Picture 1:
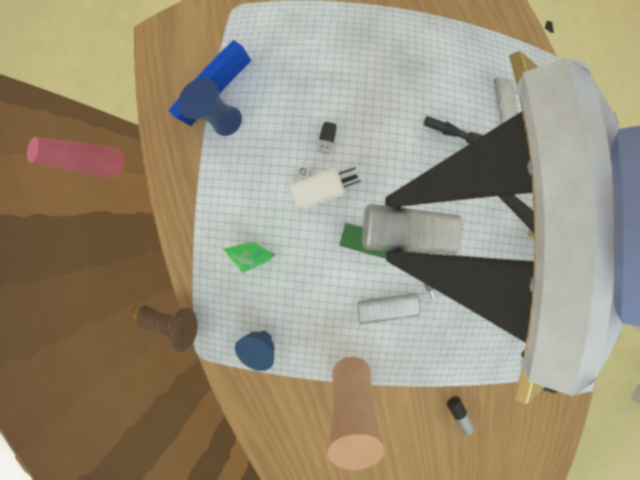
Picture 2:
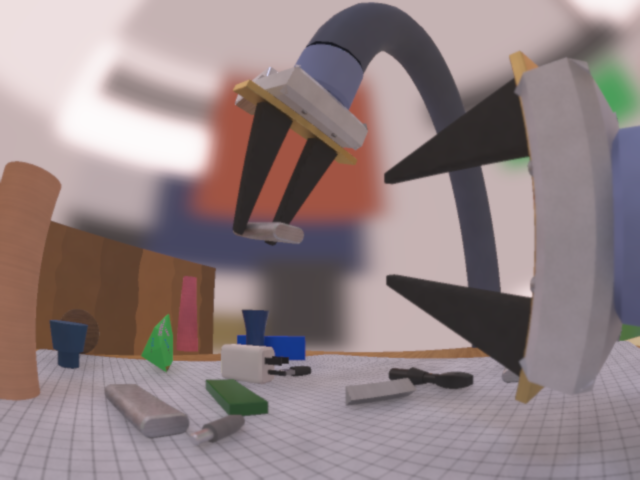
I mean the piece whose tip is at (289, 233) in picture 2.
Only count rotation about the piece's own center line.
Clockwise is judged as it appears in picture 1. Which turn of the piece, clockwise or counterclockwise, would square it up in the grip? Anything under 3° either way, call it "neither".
counterclockwise
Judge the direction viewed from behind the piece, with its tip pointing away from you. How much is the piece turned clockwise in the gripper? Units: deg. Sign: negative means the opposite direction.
5
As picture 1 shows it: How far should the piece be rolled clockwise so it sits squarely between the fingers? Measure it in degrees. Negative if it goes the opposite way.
-5
